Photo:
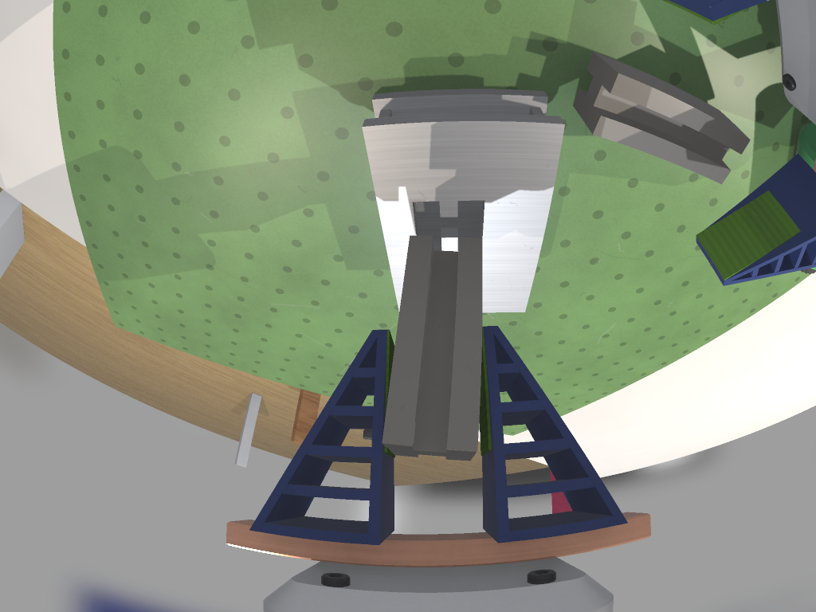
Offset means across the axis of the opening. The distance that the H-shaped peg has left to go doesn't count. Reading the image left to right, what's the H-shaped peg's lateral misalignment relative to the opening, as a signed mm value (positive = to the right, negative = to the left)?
-1.1 mm
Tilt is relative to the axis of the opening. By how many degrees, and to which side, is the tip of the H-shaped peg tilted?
3.2° to the right
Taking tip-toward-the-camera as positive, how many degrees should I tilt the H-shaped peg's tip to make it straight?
-6.0 degrees
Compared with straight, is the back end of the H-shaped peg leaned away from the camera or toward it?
Away from the camera
